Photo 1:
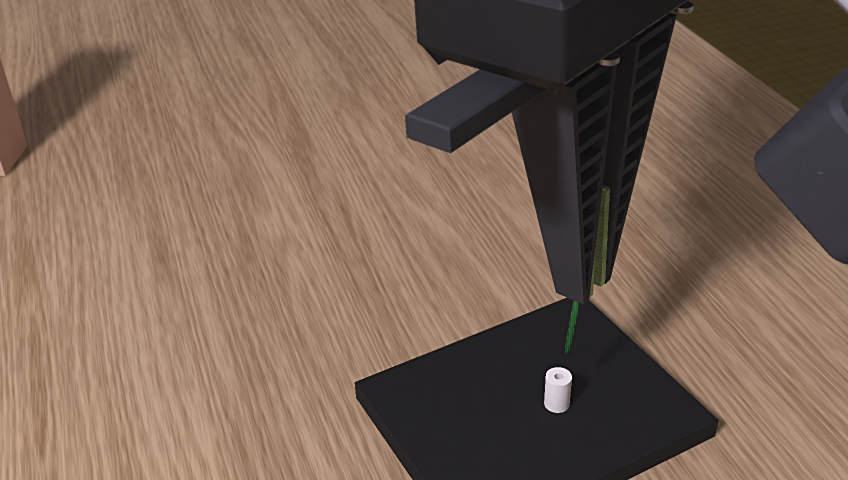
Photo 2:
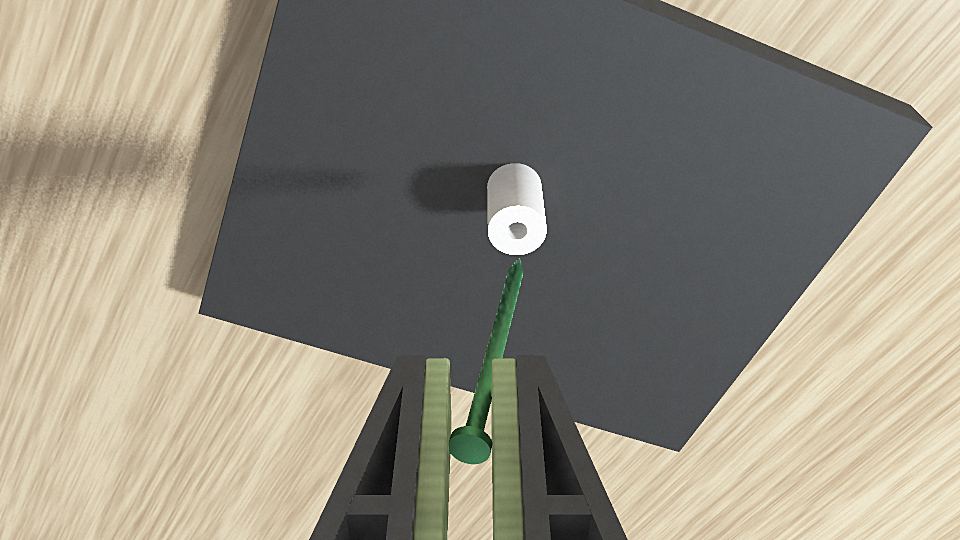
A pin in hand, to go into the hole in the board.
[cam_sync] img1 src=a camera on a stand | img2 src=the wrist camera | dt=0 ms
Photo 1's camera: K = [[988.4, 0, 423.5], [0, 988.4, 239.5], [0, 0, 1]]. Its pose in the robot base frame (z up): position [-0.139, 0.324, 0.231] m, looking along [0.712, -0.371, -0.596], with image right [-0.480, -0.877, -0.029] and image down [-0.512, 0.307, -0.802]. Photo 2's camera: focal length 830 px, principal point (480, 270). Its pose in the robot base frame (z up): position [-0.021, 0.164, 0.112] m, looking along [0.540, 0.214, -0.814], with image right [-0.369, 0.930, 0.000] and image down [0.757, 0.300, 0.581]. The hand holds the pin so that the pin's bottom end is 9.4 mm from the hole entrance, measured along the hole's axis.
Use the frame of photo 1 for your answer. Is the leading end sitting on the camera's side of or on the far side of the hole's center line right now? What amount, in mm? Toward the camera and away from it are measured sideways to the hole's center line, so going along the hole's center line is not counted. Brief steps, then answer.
Photo 1: leading end at (566, 356), hole at (558, 376)
Photo 2: leading end at (519, 259), hole at (517, 230)
Let g be the gap along the axis, d the offset away from photo 1's camera, and s the offset to the right in photo 1
s ≈ 1.7 mm
In photo 1 it looks 6.1 mm out along the axis: 0.72 g + 0.7 d = 6.1
In photo 2 it looks 0.0 mm across the axis (right is positive): -0.9 d - 0.43 s = 0.0
Solving: g = 9.3 mm, d = -0.8 mm
=> Camera's side, 0.8 mm
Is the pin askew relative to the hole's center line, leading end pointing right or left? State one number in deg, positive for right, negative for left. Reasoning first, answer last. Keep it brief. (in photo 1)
Leading end at (566, 356)
10 mm back along its center line: (571, 327)
If it were straight, that would be at (568, 330)
The difference has a component of 3.2 px right
At about 3.5 px/mm, that's 3.2 / 3.5 = 0.9 mm
Its back end leans asin(0.9 / 10) = 5° that way, so its leading end points left
=> -5
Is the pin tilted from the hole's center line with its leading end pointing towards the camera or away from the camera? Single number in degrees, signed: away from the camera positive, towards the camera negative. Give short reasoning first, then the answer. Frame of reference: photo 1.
Leading end at (566, 356)
10 mm back along its center line: (571, 327)
If it were straight, that would be at (568, 330)
The difference has a component of 3.7 px away from the camera
At about 2.3 px/mm, that's 3.7 / 2.3 = 1.6 mm
Its back end leans asin(1.6 / 10) = 9° that way, so its leading end points towards the camera
=> -9
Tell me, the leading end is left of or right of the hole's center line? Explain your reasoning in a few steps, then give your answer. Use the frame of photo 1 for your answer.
Leading end at (566, 356), hole at (558, 376)
Gap along the axis ≈ 9.4 mm
Pushed straight in, it lands at (564, 379)
Its miss has a component of 5.8 px right
Scale that way ≈ 3.36 px/mm
Offset = 5.8 / 3.36 = 1.7 mm
=> Right
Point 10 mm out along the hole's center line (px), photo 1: (560, 352)
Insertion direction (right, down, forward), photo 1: [0.03, 0.80, 0.60]
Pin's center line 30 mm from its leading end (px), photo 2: (471, 439)
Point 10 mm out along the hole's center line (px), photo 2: (520, 274)
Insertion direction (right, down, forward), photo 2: [0.00, -0.58, 0.81]
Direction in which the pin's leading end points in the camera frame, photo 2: [0.19, -0.57, 0.80]
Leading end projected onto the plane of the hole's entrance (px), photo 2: (516, 218)
